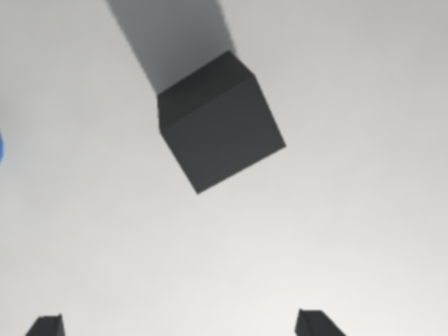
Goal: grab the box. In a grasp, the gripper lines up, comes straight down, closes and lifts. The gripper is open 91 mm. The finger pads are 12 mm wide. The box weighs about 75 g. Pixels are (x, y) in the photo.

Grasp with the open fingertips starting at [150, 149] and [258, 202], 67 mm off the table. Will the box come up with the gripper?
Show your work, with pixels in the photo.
Way in: clear.
The fingers overlap it by 27 mm from their tips.
They meet a corner or a slope.
That's too steep for friction to hold.
Answer: No
